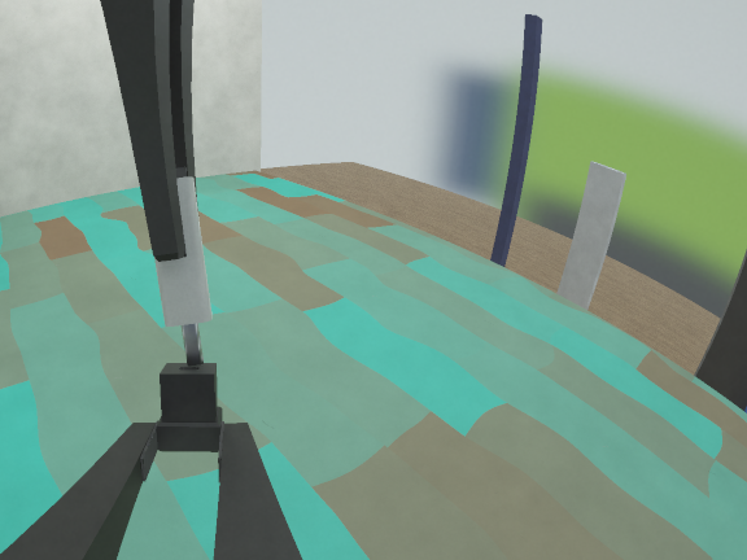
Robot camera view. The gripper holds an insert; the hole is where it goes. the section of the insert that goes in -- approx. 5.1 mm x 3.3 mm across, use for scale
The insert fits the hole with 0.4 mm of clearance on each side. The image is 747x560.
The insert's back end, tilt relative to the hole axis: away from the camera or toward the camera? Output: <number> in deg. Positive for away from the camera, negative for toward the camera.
-4
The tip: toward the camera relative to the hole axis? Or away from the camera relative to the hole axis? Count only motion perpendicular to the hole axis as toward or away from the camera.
away
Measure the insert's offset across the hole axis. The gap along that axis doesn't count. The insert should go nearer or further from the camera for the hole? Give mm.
Nearer, 3.5 mm.
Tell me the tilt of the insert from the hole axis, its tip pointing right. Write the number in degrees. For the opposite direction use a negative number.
7
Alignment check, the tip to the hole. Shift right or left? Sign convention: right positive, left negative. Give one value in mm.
-2.0
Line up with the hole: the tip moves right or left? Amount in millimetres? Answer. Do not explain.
left, 2.0 mm
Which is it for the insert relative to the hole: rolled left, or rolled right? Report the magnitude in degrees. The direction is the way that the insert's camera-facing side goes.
Unclear from this view: somewhere between 4° left and 33° right. I'd look again from closer, or from another side.
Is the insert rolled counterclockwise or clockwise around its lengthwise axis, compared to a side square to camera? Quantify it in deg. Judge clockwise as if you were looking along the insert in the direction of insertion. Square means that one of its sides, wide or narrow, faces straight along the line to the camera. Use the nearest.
Can't tell exactly from this view: somewhere between 36° clockwise and 1° counterclockwise. I'd look again from closer, or from another side.
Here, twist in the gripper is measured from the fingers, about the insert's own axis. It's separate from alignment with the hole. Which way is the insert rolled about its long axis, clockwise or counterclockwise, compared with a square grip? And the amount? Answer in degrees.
Hard to tell from this view: probably between 9° clockwise and 27° counterclockwise. I'd look again from closer, or from another side.
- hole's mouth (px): (189, 368)
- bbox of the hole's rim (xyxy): [179, 366, 199, 369]
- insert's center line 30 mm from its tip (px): (181, 267)
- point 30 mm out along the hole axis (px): (187, 267)
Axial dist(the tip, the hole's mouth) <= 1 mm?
yes
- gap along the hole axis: 0.5 mm
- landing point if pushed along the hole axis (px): (195, 365)
